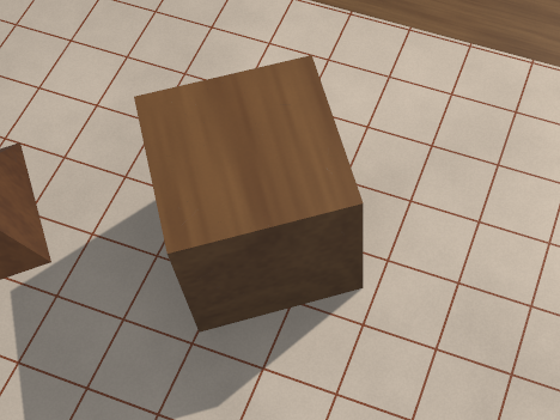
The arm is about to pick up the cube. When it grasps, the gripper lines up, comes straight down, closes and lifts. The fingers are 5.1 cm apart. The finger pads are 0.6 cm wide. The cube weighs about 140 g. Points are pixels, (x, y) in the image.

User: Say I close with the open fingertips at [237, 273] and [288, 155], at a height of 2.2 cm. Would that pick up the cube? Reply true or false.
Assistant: false
